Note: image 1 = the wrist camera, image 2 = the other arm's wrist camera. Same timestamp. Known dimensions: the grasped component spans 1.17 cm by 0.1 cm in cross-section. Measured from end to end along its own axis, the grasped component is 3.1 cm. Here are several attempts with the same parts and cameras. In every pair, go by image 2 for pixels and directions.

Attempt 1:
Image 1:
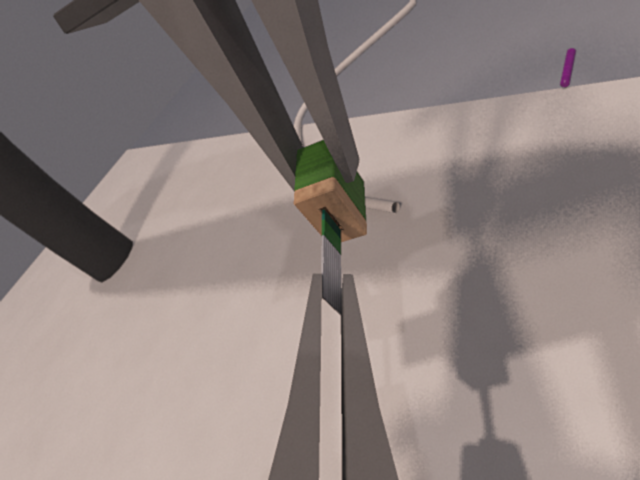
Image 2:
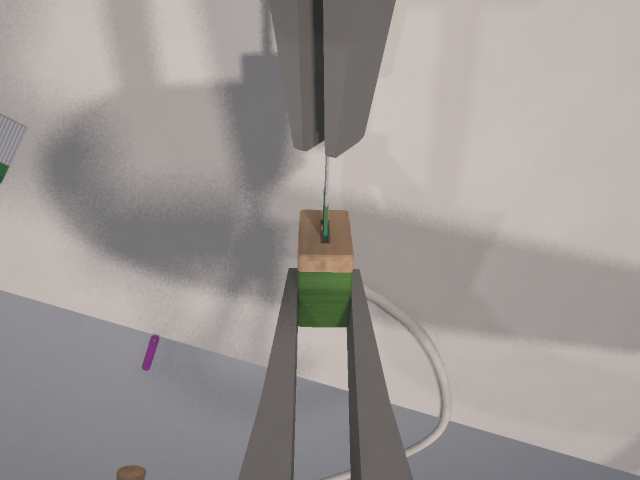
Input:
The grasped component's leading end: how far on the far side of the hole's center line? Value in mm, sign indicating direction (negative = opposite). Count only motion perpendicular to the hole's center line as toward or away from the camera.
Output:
-0.1
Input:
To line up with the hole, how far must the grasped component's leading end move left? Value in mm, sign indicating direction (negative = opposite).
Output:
0.0
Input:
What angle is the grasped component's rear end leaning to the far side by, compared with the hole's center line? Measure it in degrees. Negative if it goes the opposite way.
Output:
0.0
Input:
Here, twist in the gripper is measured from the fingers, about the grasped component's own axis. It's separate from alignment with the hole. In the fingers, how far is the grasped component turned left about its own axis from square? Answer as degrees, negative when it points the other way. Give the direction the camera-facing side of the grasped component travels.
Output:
-29.0
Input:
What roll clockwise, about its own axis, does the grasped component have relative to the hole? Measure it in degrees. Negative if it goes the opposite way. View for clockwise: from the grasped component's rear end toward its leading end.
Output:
0.0
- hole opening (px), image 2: (324, 230)
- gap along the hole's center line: 0.1 mm

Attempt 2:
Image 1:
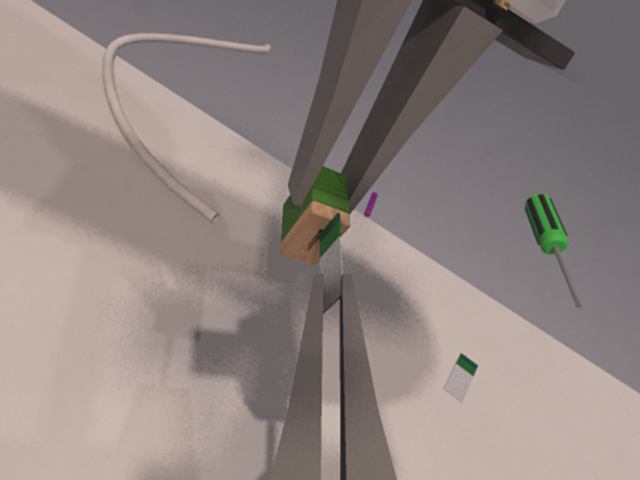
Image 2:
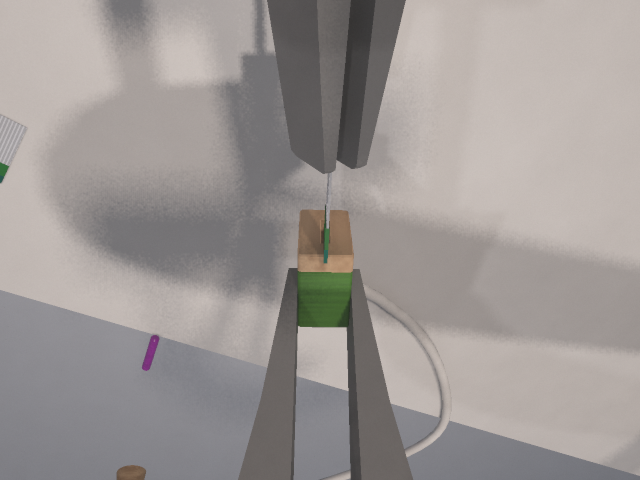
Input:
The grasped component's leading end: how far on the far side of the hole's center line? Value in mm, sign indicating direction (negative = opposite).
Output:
-10.3
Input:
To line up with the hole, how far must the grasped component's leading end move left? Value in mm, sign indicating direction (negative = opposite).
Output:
+0.3
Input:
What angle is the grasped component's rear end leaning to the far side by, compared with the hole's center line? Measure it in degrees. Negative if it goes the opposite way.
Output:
-2.0
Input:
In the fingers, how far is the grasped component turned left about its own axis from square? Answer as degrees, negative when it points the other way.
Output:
+28.3
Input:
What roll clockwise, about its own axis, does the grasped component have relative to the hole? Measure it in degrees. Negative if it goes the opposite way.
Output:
+0.8
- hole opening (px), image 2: (324, 230)
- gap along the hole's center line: 0.4 mm
